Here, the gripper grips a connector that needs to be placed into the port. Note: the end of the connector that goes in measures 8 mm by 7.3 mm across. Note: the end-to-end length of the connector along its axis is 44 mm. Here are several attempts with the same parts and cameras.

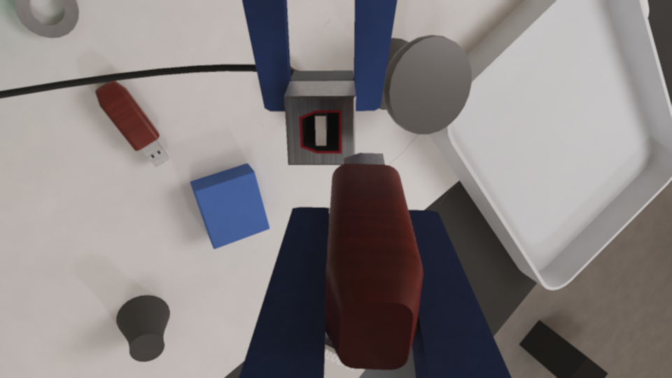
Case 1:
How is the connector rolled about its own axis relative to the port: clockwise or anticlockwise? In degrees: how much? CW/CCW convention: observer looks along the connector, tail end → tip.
clockwise, 2 degrees
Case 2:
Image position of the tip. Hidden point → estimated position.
(362, 171)

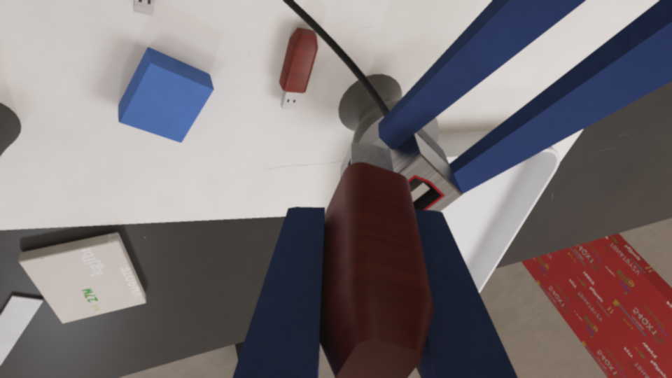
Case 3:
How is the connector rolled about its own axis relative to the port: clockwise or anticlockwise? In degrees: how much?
anticlockwise, 25 degrees
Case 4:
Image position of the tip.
(363, 160)

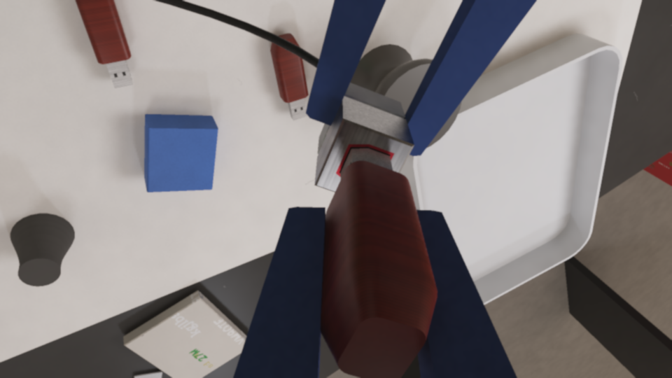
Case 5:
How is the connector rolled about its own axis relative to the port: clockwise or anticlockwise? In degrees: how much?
0 degrees
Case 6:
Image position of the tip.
(363, 166)

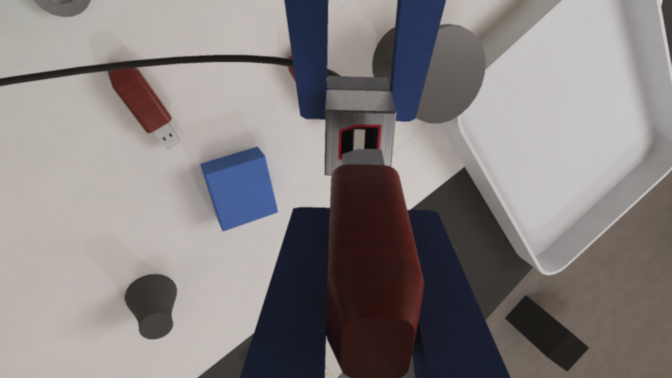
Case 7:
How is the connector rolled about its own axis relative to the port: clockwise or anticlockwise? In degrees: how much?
0 degrees
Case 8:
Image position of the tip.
(361, 167)

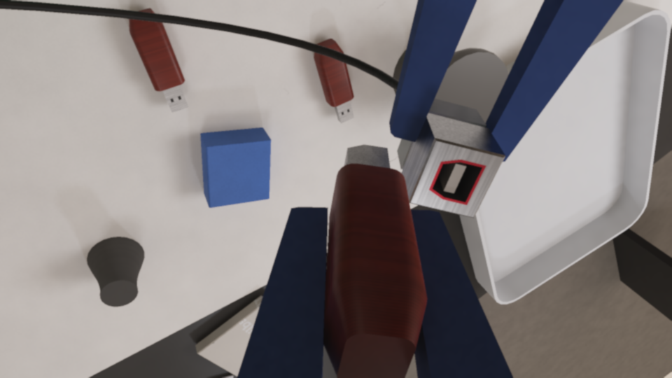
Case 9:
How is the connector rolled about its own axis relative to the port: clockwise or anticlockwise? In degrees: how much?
anticlockwise, 6 degrees
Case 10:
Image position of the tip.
(364, 162)

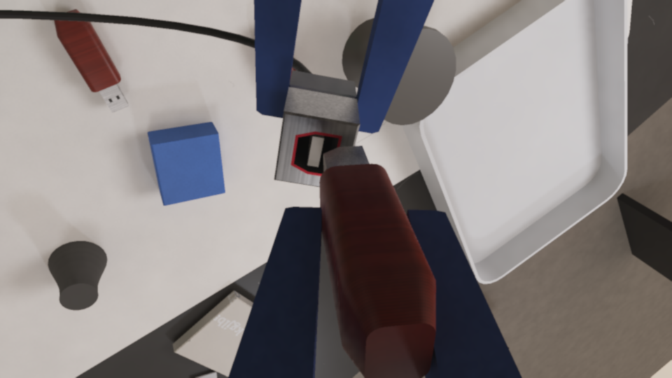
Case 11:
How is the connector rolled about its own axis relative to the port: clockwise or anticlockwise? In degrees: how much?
anticlockwise, 11 degrees
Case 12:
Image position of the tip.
(342, 165)

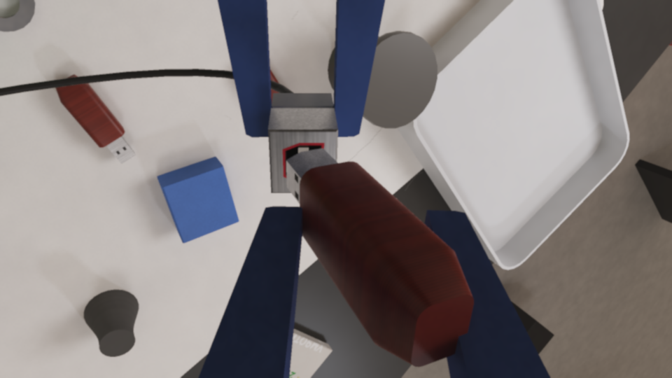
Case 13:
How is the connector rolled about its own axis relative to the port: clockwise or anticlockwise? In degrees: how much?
0 degrees
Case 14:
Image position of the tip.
(304, 170)

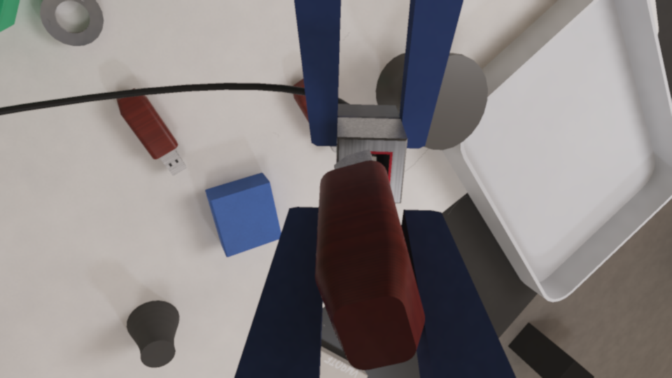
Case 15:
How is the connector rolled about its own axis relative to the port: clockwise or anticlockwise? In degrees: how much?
anticlockwise, 18 degrees
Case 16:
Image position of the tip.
(356, 172)
